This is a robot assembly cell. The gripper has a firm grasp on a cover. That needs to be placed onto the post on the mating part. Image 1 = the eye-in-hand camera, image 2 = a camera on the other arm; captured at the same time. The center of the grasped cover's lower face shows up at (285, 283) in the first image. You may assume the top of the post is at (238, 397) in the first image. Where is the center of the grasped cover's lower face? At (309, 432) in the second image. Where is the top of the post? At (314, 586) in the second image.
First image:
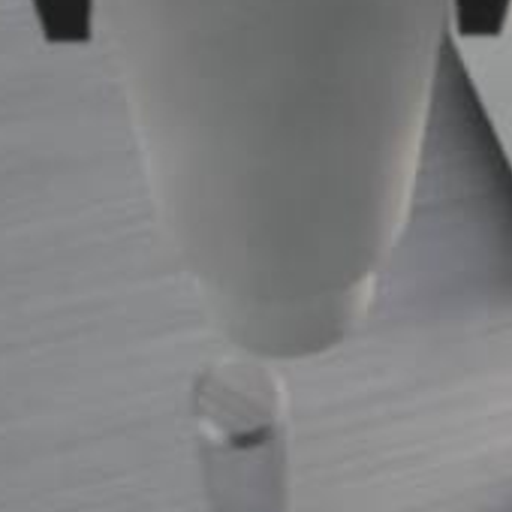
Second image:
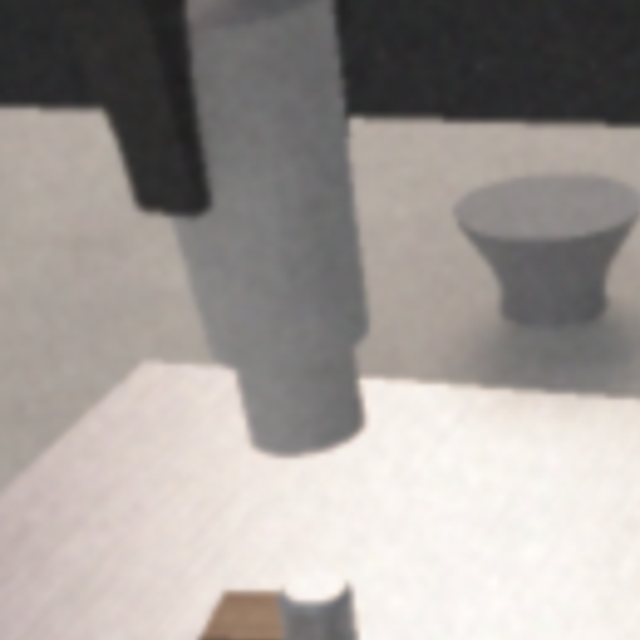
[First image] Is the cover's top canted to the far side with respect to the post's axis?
yes
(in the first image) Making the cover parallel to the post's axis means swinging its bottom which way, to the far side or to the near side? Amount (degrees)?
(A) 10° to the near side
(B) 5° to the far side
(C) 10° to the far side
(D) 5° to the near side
B
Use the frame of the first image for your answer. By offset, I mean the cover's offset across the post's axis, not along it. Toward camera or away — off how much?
1.7 mm away from the camera.
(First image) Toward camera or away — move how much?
1.7 mm toward the camera.
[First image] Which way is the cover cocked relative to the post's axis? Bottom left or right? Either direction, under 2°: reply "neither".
neither
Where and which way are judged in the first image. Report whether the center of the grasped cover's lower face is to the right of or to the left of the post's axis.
right
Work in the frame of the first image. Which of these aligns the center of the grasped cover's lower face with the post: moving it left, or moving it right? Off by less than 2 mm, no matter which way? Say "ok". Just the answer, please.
left
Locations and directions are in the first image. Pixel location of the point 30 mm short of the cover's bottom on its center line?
(278, 68)
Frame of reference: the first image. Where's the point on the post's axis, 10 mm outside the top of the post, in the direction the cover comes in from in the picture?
(235, 356)
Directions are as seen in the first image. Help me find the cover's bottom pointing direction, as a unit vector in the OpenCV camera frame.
[0.01, 0.41, 0.91]
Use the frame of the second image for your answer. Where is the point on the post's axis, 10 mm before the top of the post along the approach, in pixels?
(307, 524)
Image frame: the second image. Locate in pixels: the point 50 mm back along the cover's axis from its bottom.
(237, 78)
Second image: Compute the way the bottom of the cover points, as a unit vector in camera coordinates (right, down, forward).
[0.14, 0.89, 0.44]
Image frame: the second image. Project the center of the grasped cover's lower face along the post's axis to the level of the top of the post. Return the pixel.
(325, 567)
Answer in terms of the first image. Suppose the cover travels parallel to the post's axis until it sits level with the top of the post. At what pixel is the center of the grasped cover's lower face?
(286, 381)
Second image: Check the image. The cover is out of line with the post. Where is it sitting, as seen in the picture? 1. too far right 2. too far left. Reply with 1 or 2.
1
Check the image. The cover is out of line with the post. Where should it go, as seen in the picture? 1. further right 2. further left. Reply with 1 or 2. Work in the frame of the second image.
2
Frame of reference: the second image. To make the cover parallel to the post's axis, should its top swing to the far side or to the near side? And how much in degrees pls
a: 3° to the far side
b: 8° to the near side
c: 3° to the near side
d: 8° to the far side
c
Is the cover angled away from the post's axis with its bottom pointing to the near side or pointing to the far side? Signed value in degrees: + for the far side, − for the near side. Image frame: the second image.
-3
